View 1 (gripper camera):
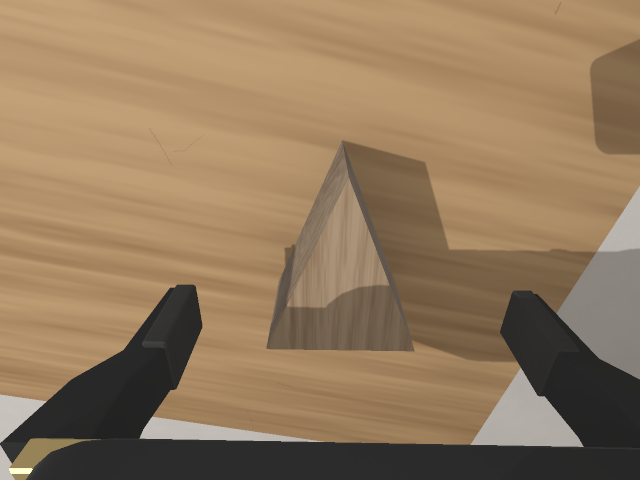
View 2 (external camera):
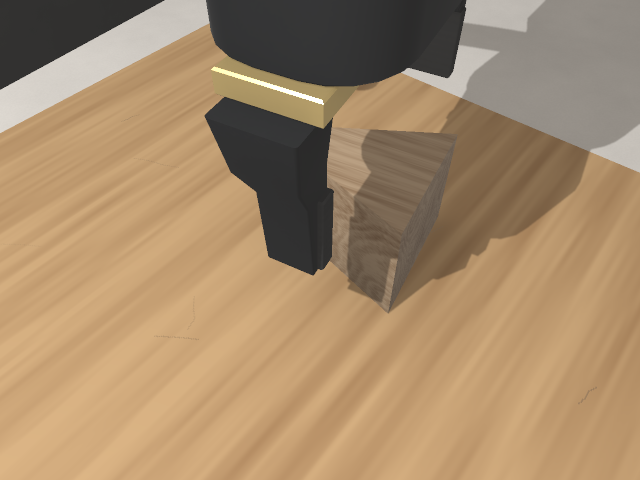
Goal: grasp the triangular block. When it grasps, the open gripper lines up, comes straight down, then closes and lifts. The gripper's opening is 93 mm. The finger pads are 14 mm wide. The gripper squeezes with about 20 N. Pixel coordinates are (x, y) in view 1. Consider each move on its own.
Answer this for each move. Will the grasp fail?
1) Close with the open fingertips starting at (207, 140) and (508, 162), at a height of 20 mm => No
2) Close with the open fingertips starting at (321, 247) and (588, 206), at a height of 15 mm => Yes
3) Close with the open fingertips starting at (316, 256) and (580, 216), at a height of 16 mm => Yes
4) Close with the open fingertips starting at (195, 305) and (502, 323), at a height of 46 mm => Yes
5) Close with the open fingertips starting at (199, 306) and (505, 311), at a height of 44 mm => Yes
